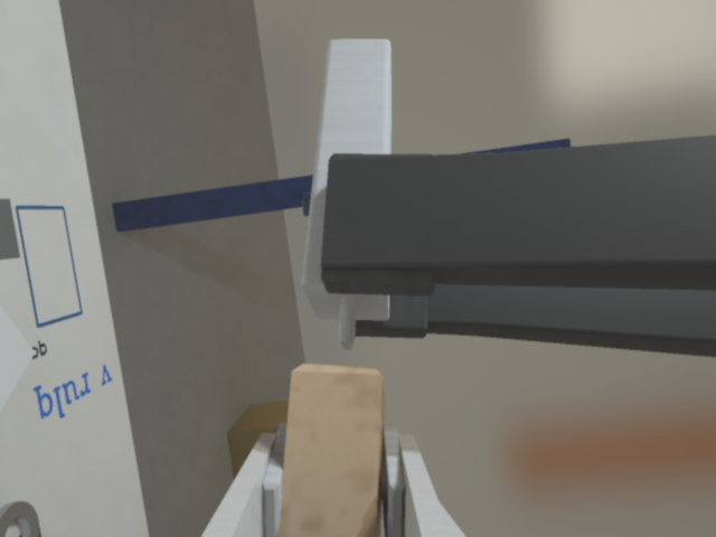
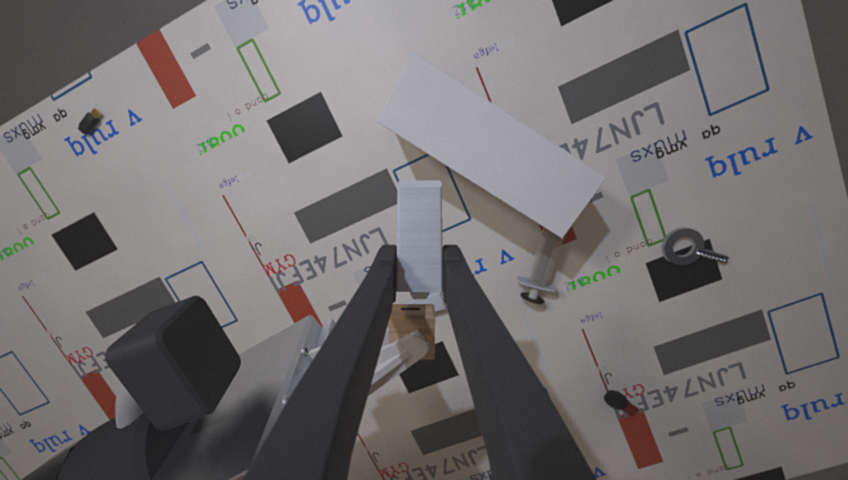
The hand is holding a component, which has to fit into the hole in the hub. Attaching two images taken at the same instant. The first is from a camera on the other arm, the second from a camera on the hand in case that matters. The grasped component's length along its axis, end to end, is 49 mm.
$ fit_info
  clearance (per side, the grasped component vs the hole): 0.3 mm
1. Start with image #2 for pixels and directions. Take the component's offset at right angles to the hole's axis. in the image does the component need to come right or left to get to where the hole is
left

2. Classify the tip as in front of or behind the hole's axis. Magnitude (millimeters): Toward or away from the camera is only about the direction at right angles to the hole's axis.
0.3 mm in front
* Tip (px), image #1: (346, 345)
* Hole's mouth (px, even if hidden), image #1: (340, 375)
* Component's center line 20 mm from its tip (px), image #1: (353, 221)
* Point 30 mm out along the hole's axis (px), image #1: (351, 182)
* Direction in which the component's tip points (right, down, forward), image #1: [-0.05, 0.94, -0.34]
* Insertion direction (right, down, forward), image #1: [-0.05, 0.94, -0.34]
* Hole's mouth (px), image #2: (410, 308)
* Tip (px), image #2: (419, 298)
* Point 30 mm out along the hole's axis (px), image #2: (410, 242)
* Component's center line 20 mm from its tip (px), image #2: (419, 254)
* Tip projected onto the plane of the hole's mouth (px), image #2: (419, 309)
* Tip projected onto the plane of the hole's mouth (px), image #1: (344, 380)
